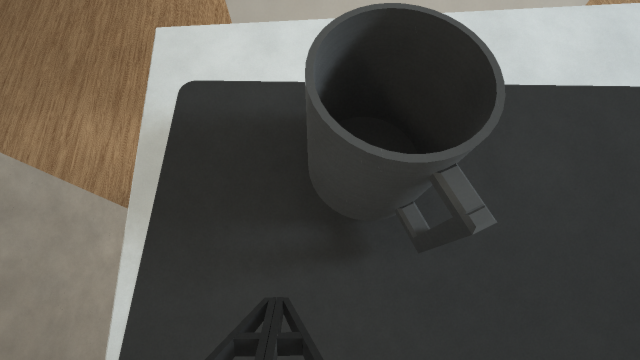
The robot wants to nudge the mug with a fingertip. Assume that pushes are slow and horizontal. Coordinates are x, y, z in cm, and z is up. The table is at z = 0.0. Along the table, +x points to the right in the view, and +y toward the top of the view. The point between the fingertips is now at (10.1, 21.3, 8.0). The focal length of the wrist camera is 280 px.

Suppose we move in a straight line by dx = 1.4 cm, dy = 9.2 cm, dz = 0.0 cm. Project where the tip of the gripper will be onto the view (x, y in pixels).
(317, 88)

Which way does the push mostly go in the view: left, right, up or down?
up

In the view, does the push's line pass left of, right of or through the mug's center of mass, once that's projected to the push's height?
Left of it

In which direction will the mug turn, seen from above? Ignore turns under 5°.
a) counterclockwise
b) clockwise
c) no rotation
b

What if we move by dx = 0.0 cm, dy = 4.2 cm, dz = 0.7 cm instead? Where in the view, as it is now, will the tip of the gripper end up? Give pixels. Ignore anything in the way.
(280, 183)

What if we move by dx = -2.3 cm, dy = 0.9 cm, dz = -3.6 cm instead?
(238, 280)

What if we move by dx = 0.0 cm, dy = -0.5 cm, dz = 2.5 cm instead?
(263, 328)

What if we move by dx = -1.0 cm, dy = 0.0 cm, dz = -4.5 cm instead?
(267, 299)

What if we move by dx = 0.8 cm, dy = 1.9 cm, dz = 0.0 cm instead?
(302, 248)

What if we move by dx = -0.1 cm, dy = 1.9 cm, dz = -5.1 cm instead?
(287, 261)

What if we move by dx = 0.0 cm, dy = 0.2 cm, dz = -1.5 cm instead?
(281, 296)

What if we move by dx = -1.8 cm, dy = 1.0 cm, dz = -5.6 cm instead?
(257, 278)
